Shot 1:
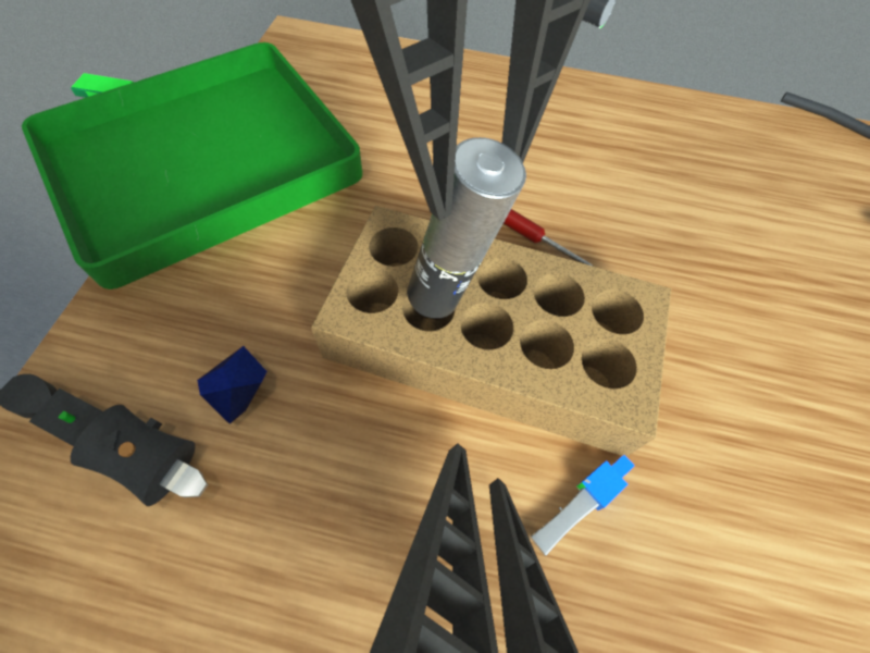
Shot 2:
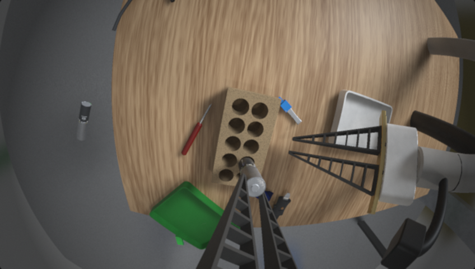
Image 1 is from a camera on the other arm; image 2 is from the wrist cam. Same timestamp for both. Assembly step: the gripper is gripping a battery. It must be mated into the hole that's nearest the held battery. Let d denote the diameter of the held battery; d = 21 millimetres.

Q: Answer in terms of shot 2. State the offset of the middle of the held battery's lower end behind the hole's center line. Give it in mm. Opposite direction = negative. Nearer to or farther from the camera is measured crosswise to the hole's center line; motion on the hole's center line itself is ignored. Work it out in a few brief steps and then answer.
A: Shot 2: tip at (246, 165), hole at (246, 163)
Shot 1: tip at (433, 294), hole at (428, 308)
Let g be the gap along the axis, d the offset away from shot 2's camera, and s the offset to the right in shot 2
s ≈ -1.6 mm
In shot 2 it looks 2.2 mm out along the axis: 0.48 g + 0.88 d + 0.01 s = 2.2
In shot 1 it looks 5.4 mm out along the axis: 0.52 g - 0.1 d - 0.85 s = 5.4
Solving: g = 7.5 mm, d = -1.6 mm
So: -1.6
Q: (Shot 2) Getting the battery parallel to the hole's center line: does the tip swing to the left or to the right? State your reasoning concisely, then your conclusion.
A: Tip at (246, 165)
50 mm back along its center line: (251, 179)
If it were straight, that would be at (250, 187)
The difference has a component of 2.9 px to the right
At about 0.95 px/mm, that's 2.9 / 0.95 = 3.1 mm
Its rear end leans asin(3.1 / 50) = 4° that way, so its tip points to the left
So: right
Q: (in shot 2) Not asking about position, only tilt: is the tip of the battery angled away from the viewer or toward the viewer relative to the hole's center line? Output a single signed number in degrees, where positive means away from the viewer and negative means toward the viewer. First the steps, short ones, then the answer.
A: Tip at (246, 165)
50 mm back along its center line: (251, 179)
If it were straight, that would be at (250, 187)
The difference has a component of 6.7 px toward the viewer
At about 0.76 px/mm, that's 6.7 / 0.76 = 8.8 mm
Its rear end leans asin(8.8 / 50) = 10° that way, so its tip points away from the viewer
So: +10
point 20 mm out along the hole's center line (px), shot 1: (430, 280)
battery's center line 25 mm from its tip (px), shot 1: (448, 259)
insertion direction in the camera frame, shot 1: [-0.04, 0.48, 0.87]
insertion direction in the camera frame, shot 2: [-0.05, -0.31, 0.95]
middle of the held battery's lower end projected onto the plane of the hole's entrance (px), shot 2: (245, 162)
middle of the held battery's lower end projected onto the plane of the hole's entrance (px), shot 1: (432, 304)
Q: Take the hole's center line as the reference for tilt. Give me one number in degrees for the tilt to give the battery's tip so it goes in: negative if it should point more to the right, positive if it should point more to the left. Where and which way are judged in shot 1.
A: -11°
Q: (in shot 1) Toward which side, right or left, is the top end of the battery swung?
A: right
